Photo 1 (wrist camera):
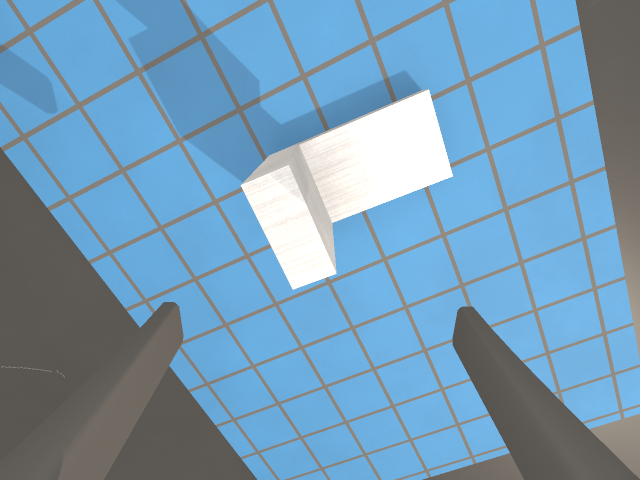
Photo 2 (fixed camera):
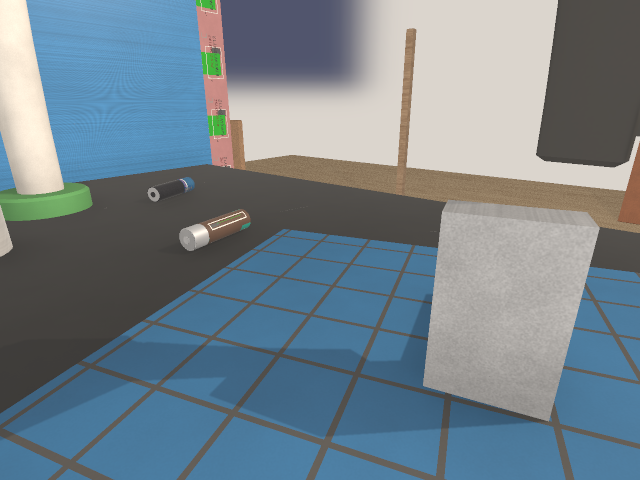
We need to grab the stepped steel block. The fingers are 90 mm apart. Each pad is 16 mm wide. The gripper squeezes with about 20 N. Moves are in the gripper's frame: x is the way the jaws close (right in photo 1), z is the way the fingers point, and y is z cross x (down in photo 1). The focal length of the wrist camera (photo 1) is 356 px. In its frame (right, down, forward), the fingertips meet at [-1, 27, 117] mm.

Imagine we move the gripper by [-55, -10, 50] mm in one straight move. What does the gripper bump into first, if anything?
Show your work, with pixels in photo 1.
Path of the gripper's tip: [318, 323] to [197, 238]
Height above the table: 96 mm to 45 mm
After 52 mm, a finger hits the stepped steel block at [335, 259].
Answer: The stepped steel block

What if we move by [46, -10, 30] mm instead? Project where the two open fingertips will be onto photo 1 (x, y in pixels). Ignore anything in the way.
[322, 259] and [548, 262]

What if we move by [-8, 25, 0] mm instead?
[167, 380] and [420, 384]

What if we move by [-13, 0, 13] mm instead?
[159, 299] and [406, 303]

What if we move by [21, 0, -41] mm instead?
[210, 428] and [614, 434]

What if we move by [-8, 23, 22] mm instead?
[188, 337] and [407, 340]

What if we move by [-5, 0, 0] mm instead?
[164, 321] and [438, 325]

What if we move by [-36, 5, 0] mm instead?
[74, 332] and [344, 336]
